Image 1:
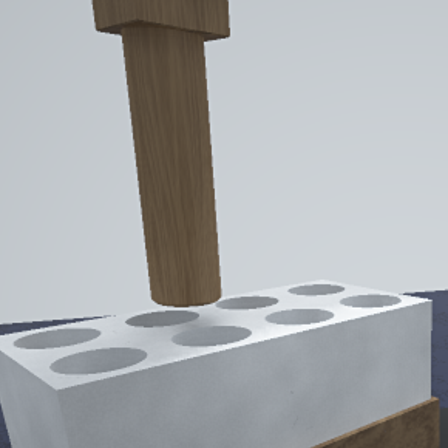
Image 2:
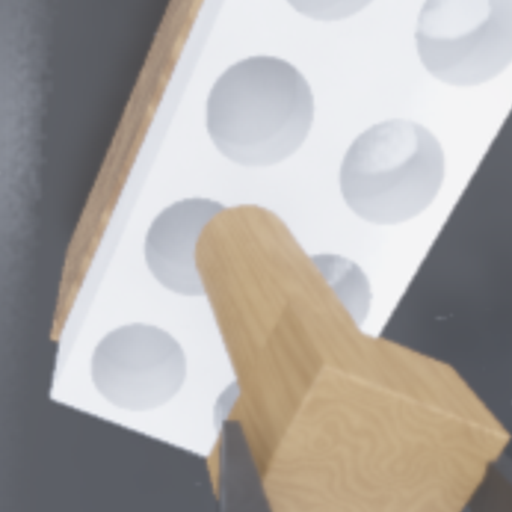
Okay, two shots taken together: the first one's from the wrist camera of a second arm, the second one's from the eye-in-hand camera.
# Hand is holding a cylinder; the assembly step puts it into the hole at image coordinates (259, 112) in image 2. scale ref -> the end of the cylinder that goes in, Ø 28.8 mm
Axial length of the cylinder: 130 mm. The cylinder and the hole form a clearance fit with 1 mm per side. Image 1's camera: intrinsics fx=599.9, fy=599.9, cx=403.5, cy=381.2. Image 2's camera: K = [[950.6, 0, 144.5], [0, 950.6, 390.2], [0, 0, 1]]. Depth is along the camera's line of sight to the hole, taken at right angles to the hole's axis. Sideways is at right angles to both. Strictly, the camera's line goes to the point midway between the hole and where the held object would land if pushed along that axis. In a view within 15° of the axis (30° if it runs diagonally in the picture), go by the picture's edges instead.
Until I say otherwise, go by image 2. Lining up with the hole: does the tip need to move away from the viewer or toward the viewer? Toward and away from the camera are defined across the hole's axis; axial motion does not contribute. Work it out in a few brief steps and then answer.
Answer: Image 2: tip at [243, 251], hole at [259, 112]
Image 1: tip at [187, 300], hole at [247, 302]
Let g be the gap along the axis, d the offset away from image 2's camera, and s the offset to the right in image 2
s ≈ -20.5 mm
In image 2 it looks 28.9 mm out along the axis: 0.21 g + 0.96 d + 0.17 s = 28.9
In image 1 it looks 2.8 mm out along the axis: 0.98 g - 0.2 d - 0.03 s = 2.8
Solving: g = 8.7 mm, d = 31.8 mm
Answer: Toward
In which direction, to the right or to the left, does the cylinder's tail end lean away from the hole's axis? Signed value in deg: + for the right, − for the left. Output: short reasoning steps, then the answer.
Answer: Tip at [243, 251]
50 mm back along its center line: [276, 315]
If it were straight, that would be at [265, 315]
The difference has a component of 9.9 px to the right
At about 4.19 px/mm, that's 9.9 / 4.19 = 2.4 mm
Its tail end leans asin(2.4 / 50) = 3° that way, so its tip points to the left
Answer: 3
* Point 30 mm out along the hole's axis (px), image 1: [241, 240]
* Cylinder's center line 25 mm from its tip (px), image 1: [182, 241]
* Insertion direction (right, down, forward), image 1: [0.01, 0.94, 0.34]
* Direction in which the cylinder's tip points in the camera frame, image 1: [-0.04, 0.93, 0.35]
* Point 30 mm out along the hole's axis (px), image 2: [274, 134]
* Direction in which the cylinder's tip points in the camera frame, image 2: [-0.07, -0.44, 0.90]
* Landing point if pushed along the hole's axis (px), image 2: [240, 242]
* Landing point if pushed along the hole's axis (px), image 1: [190, 319]
